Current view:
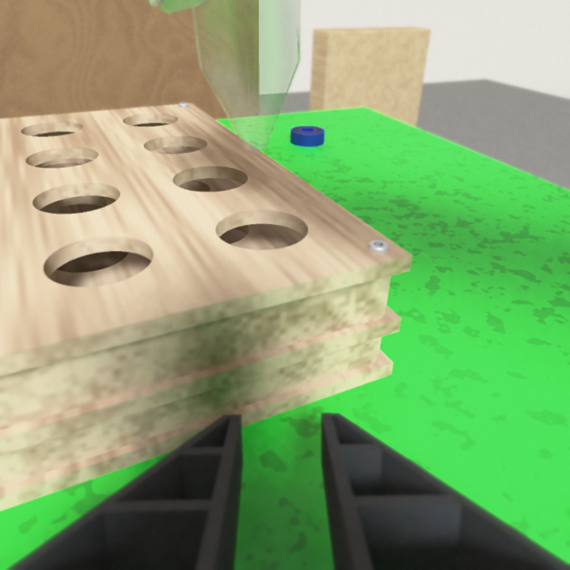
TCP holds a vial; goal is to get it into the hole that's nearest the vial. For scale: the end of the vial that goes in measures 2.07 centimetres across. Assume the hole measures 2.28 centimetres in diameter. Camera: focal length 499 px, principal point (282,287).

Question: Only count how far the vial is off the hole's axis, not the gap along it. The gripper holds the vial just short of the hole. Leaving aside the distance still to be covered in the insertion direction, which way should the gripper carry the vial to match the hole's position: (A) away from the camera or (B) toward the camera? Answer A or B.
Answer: B

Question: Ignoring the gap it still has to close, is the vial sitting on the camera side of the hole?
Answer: No

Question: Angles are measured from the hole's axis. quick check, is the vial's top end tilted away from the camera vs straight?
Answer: no

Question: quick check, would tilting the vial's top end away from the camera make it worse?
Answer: no

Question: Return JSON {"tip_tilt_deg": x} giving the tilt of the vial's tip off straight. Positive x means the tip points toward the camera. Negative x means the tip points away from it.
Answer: {"tip_tilt_deg": -9}

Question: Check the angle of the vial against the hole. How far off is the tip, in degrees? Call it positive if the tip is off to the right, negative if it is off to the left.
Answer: +3°

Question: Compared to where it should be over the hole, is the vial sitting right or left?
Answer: left
